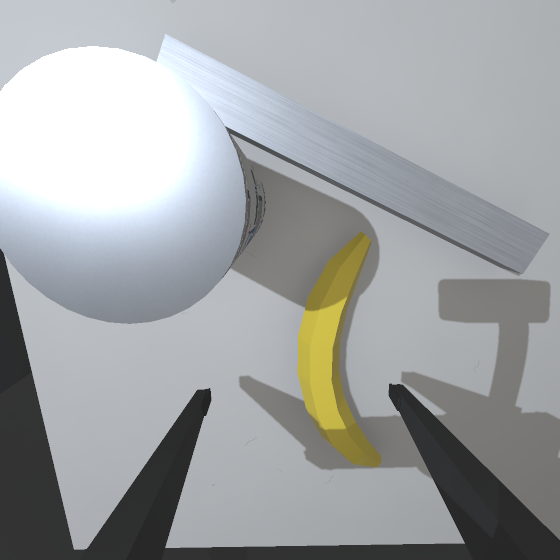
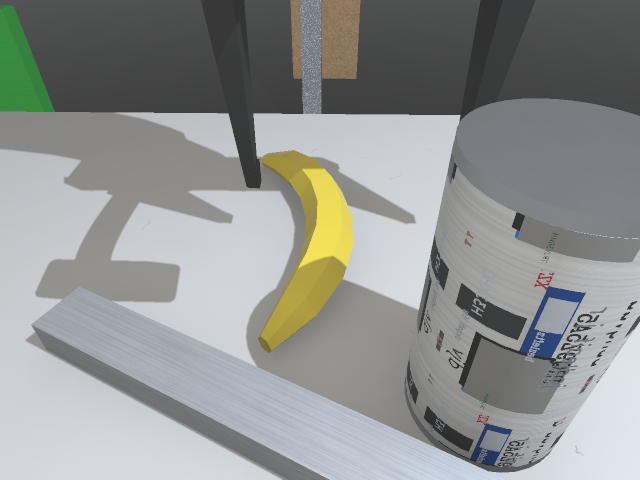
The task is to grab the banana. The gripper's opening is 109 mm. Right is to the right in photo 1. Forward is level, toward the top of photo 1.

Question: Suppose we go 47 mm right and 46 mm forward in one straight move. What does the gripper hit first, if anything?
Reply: Nothing
